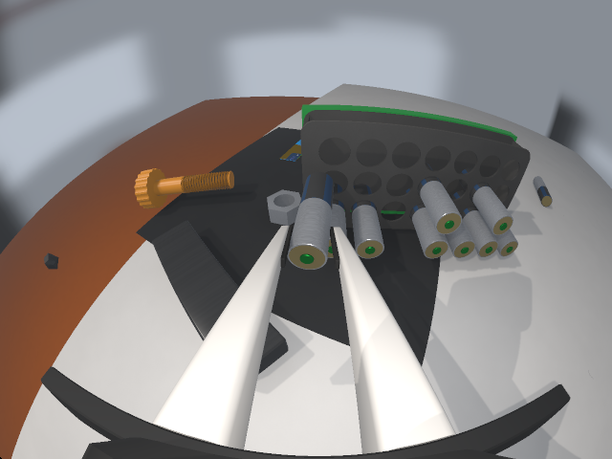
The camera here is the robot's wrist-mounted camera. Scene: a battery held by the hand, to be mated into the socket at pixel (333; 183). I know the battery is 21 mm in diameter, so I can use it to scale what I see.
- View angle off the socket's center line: 33 degrees
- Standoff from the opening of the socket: 7.9 mm
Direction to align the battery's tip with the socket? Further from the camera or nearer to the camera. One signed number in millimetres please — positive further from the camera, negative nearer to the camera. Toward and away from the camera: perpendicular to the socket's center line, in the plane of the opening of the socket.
4.3
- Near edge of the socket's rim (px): [333, 170]
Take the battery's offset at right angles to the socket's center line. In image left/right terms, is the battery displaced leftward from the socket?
Yes
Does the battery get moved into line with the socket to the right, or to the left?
right
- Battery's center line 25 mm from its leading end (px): [316, 204]
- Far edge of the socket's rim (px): [333, 195]
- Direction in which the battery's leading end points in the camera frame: [0.13, -0.68, 0.72]
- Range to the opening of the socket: 18.5 cm
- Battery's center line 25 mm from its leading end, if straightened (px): [318, 204]
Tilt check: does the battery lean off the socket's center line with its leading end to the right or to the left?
Right
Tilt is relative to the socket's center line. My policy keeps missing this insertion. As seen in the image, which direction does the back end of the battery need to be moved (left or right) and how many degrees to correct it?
Right, 4 degrees
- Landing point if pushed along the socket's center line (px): [320, 178]
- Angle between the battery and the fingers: 23 degrees
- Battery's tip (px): [319, 184]
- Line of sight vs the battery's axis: 33 degrees
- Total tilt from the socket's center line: 4 degrees
